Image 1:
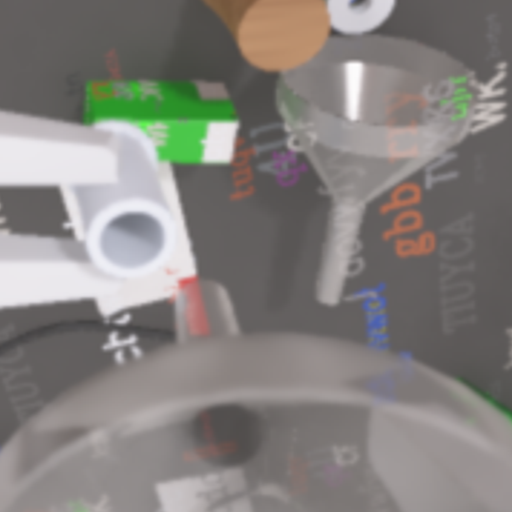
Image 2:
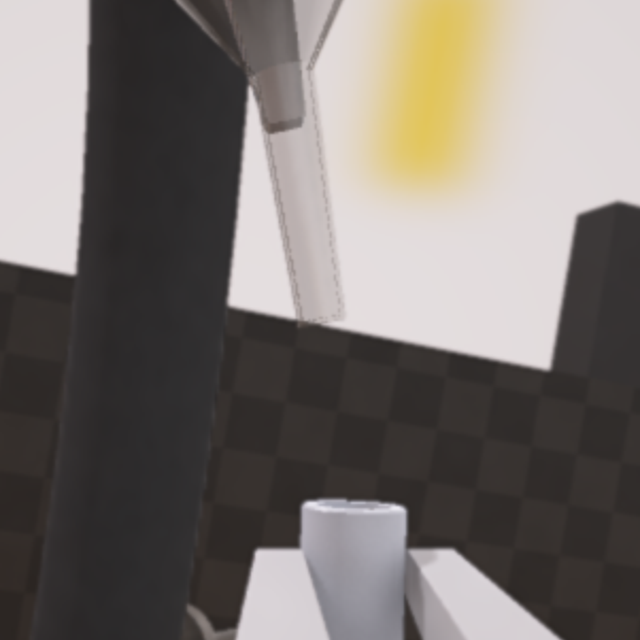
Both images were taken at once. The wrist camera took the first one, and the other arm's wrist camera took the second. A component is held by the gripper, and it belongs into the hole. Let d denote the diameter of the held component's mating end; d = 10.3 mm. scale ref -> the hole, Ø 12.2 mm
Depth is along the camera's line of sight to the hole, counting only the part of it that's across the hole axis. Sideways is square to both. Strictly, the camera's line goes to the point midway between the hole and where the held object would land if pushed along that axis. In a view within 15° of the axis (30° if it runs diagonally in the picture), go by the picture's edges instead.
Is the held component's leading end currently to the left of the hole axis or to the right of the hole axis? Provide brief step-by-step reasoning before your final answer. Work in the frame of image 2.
Leading end at [322, 322], hole at [353, 505]
Gap along the axis ≈ 30.5 mm
Pushed straight in, it lands at [316, 501]
Its miss has a component of 36.9 px left
Scale that way ≈ 6.08 px/mm
Offset = 36.9 / 6.08 = 6.1 mm
Answer: left
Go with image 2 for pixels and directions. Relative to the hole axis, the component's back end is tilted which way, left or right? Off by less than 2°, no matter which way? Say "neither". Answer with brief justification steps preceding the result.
Leading end at [322, 322]
50 mm back along its center line: [275, 21]
If it were straight, that would be at [330, 33]
The difference has a component of 53.2 px left
At about 5.98 px/mm, that's 53.2 / 5.98 = 8.9 mm
Its back end leans asin(8.9 / 50) = 10° that way, so its leading end points right
Answer: left
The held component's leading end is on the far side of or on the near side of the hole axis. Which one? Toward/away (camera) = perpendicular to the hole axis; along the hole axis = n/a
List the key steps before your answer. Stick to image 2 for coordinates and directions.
Image 2: leading end at [322, 322], hole at [353, 505]
Image 1: leading end at [202, 304], hole at [132, 240]
Let g be the gap along the axis, d the offset away from image 2's camera, and s the offset to the right in image 2
s ≈ -6.1 mm
In image 2 it looks 30.8 mm out along the axis: 1.0 g + 0.09 d = 30.8
In image 1 it looks 7.5 mm across the axis (right is positive): 0.93 d - 0.36 s = 7.5
Solving: g = 30.3 mm, d = 5.7 mm
Answer: far side
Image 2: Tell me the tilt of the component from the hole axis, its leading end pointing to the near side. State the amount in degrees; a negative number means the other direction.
-9
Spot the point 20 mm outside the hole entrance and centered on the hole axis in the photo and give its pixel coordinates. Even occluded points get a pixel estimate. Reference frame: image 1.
[150, 299]
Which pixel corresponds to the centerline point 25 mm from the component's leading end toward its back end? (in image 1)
[214, 374]
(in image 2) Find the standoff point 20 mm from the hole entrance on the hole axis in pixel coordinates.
[357, 382]
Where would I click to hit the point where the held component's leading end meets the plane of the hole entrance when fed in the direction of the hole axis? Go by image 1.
[167, 212]
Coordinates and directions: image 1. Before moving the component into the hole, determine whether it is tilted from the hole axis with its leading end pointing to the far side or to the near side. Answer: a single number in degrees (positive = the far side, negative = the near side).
13
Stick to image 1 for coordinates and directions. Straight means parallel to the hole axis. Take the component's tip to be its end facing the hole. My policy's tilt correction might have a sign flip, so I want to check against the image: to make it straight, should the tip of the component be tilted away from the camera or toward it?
The tip should be tilted toward the camera.
